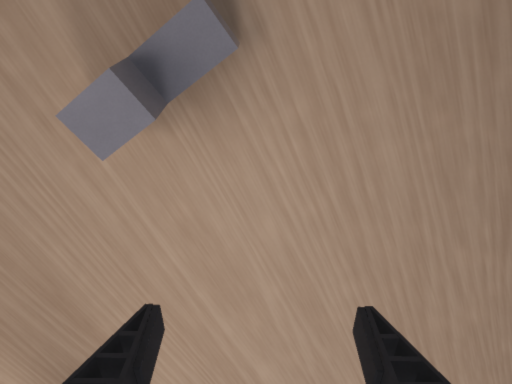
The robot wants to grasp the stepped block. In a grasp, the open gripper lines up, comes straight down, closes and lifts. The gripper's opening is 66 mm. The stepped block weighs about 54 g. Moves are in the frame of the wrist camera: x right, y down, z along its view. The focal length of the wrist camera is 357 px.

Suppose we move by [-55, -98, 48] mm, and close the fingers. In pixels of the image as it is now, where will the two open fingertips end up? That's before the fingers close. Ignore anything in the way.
[74, 77] and [211, 78]

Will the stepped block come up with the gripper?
No

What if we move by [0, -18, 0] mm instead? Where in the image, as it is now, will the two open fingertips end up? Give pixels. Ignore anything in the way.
[163, 265] and [354, 267]
